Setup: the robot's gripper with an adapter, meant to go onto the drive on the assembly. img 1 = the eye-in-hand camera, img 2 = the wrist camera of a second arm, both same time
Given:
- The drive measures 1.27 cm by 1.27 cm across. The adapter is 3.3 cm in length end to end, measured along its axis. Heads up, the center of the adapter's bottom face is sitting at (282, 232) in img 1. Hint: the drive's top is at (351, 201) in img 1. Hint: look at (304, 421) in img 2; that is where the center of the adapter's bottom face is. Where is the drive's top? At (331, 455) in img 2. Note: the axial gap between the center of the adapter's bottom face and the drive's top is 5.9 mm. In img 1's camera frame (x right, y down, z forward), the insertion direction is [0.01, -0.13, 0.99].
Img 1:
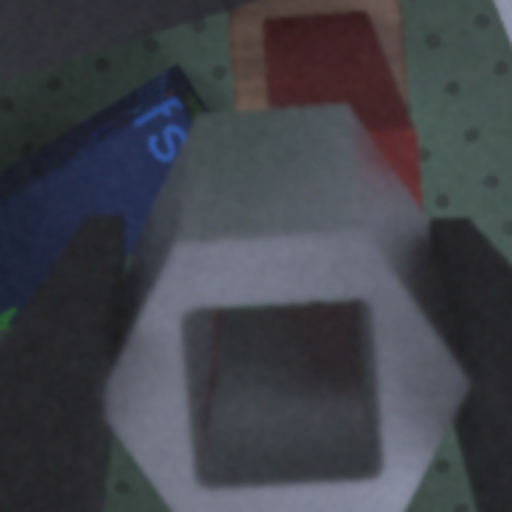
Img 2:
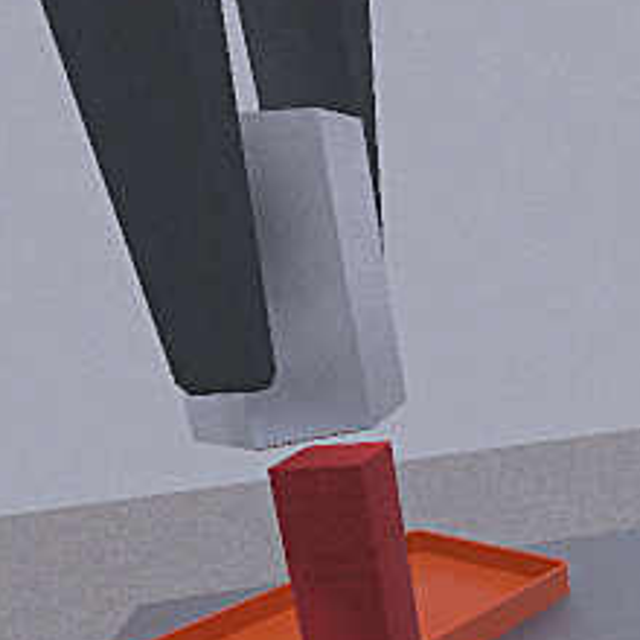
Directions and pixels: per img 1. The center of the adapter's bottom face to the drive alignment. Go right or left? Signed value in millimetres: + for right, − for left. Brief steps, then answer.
Leading end at (282, 232), drive at (351, 201)
Gap along the axis ≈ 5.9 mm
Pushed straight on, it lands at (279, 210)
Its miss has a component of 72.6 px left
Scale that way ≈ 11.13 px/mm
Offset = 72.6 / 11.13 = 6.5 mm
Answer: 6.5
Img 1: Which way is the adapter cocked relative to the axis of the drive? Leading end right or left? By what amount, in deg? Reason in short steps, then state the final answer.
Leading end at (282, 232)
30 mm back along its center line: (282, 375)
If it were straight, that would be at (298, 375)
The difference has a component of 15.5 px left
At about 14.26 px/mm, that's 15.5 / 14.26 = 1.1 mm
Its back end leans asin(1.1 / 30) = 2° that way, so its leading end points right
Answer: Right, 2 deg
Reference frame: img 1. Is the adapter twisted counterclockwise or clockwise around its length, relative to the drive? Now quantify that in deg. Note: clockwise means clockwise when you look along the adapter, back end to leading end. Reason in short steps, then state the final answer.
Across its leading end, its midline runs from (144, 241) to (421, 223)
Matched to the drive, that would run from (143, 240) to (421, 224)
So it's rolled about 0°
Answer: 0 deg
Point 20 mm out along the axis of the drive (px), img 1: (371, 282)
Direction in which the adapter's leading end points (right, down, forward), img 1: [0.05, -0.13, 0.99]
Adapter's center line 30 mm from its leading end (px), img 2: (251, 158)
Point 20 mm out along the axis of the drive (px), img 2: (304, 300)
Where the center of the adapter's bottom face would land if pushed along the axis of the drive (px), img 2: (313, 468)
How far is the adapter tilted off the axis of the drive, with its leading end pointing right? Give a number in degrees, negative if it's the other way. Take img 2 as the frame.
1
